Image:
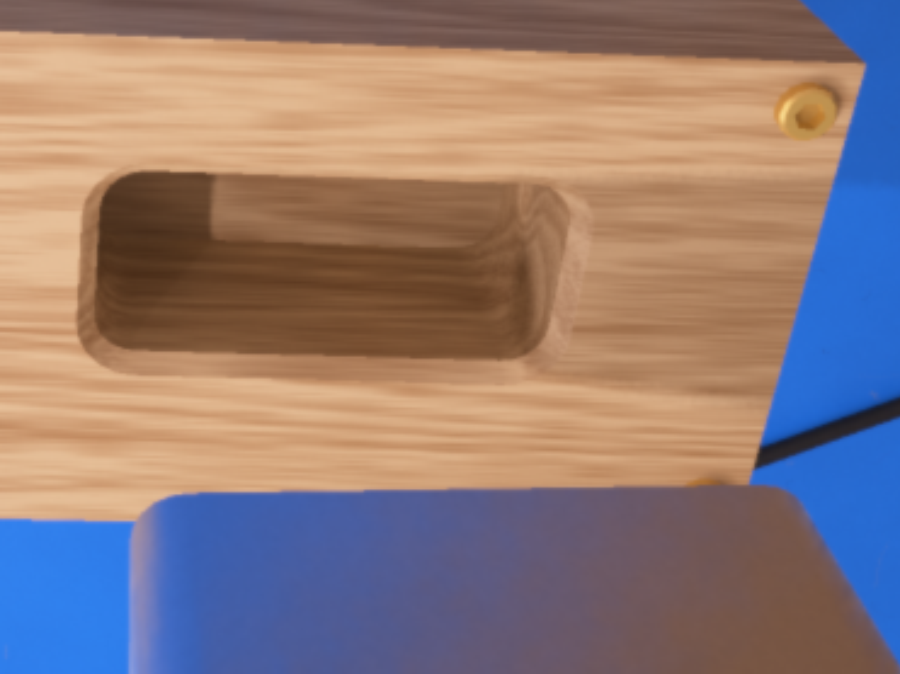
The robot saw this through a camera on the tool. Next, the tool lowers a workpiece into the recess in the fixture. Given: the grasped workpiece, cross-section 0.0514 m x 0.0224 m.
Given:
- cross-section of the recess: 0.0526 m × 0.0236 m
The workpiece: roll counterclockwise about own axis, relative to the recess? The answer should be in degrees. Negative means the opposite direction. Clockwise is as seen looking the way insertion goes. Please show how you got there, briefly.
Across its leading end, its midline runs from (129, 607) to (788, 596)
Matched to the recess, that would run from (129, 595) to (785, 608)
So it's rolled about 3° counterclockwise
=> 3

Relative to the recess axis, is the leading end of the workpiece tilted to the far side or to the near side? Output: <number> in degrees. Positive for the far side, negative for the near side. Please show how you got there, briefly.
If it were straight, the workpiece would be seen about 45° from end-on
It's seen about 45° from end-on
Its tail end leans 45 - 45 = 0°
=> 0

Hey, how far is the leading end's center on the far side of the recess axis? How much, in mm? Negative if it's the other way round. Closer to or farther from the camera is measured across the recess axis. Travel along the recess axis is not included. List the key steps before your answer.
Leading end at (461, 601), recess at (332, 278)
Gap along the axis ≈ 58.0 mm
Pushed straight in, it lands at (347, 220)
Its miss has a component of 52.4 px to the near side
Scale that way ≈ 7.66 px/mm
Offset = 52.4 / 7.66 = 6.8 mm
=> -6.8
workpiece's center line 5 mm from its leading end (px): (475, 650)
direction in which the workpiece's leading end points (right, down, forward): [-0.03, -0.44, 0.90]
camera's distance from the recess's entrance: 18.3 cm
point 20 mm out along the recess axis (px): (360, 386)
